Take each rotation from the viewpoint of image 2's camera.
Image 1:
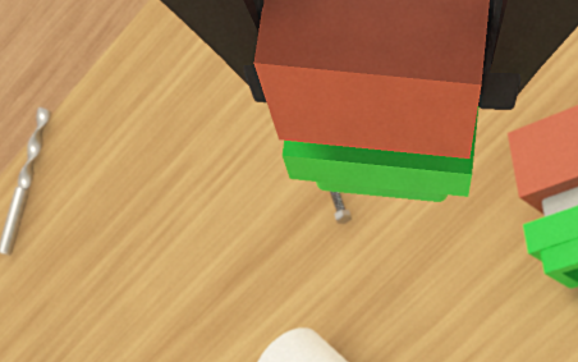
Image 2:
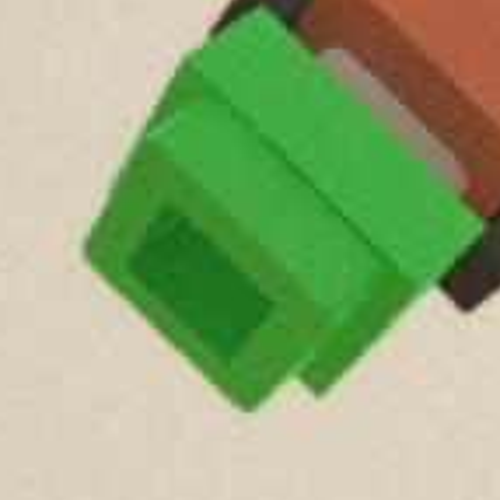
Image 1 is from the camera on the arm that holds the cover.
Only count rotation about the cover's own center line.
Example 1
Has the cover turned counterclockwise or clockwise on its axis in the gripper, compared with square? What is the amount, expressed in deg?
Counterclockwise, 4°
